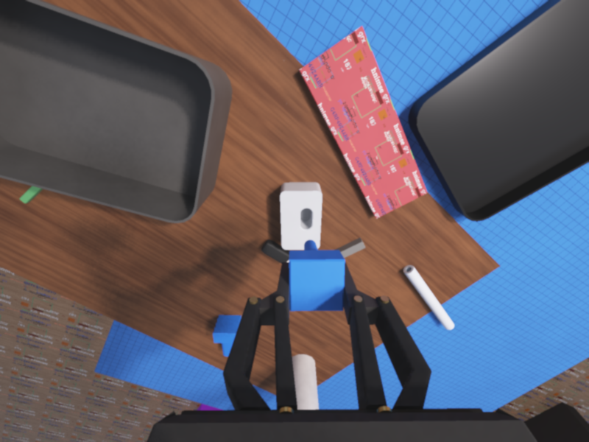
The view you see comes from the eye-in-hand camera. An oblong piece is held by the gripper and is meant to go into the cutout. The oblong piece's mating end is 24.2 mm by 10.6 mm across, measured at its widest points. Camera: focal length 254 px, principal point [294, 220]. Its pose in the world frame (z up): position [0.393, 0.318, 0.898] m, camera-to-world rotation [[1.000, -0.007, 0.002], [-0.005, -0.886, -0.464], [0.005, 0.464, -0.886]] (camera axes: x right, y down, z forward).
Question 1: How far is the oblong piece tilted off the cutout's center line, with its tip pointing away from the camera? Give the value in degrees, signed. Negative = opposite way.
17
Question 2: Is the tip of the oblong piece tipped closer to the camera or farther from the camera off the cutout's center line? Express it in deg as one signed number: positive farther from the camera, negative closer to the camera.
17
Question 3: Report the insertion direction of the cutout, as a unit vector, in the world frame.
[0.00, 0.00, -1.00]
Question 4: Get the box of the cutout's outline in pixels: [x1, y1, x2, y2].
[300, 208, 312, 229]
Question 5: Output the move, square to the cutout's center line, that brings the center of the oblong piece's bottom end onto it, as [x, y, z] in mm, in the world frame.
[-0.2, -1.2, 0.0]
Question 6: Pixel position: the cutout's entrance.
[306, 219]
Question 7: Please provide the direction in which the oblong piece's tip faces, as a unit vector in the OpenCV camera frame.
[0.00, -0.18, 0.98]
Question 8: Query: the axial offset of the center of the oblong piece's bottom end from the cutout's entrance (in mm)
66
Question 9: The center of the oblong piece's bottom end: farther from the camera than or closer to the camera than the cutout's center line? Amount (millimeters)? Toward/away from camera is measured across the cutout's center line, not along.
1 mm closer
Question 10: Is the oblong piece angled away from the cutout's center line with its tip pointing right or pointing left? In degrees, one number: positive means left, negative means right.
2
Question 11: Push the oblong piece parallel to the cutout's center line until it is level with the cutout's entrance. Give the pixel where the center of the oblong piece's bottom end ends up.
[306, 218]
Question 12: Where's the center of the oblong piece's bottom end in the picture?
[309, 252]
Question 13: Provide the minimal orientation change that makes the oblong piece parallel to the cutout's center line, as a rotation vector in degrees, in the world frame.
[17, 0, 0]
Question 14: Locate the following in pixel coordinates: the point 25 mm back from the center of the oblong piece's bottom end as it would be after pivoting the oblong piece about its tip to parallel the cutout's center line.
[311, 270]
